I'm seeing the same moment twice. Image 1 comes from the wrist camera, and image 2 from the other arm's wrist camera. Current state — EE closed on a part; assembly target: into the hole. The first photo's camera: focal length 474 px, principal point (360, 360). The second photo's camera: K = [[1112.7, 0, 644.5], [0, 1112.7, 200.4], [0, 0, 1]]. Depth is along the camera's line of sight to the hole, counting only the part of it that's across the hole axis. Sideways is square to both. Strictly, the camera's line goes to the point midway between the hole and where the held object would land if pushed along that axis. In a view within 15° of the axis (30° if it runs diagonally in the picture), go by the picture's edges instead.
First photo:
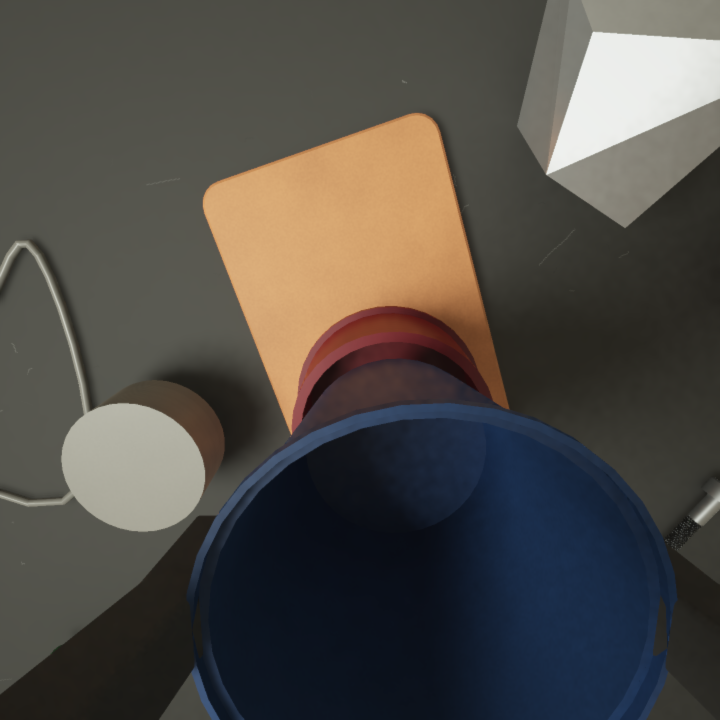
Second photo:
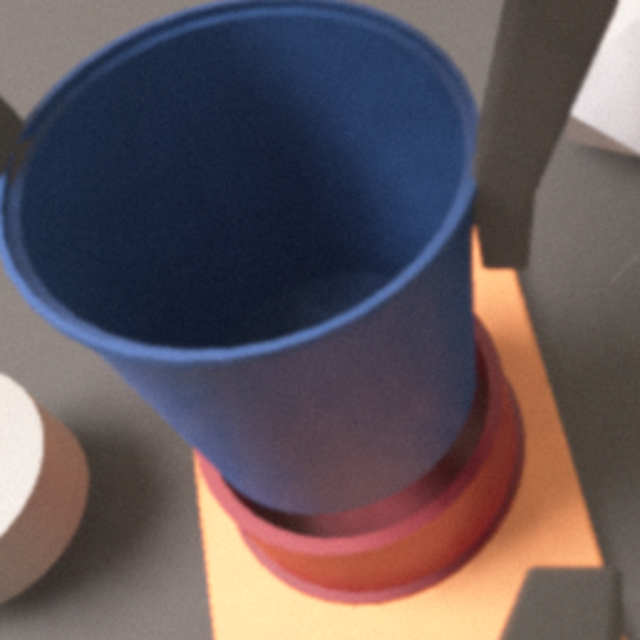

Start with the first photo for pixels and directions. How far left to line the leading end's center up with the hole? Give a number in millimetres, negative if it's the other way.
-0.1

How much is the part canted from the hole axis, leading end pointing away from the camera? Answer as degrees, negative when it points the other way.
+5

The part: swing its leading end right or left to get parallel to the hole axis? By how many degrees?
1° right

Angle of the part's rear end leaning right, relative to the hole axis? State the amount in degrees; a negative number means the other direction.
+1
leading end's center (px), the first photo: (395, 449)
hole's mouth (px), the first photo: (393, 431)
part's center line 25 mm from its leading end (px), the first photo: (403, 493)
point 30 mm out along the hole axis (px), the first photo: (401, 487)
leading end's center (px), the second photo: (339, 383)
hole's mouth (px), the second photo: (350, 400)
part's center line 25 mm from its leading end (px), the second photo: (309, 311)
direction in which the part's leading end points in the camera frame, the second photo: [-0.02, 0.61, 0.79]
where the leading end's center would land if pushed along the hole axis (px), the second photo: (350, 404)
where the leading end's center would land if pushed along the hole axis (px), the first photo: (393, 434)

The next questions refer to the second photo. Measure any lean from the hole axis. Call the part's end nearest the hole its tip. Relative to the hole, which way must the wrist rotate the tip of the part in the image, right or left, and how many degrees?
Right, 3 degrees

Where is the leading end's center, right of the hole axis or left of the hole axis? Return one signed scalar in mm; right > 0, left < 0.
-0.5

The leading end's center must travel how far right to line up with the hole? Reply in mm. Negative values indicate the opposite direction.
+0.5
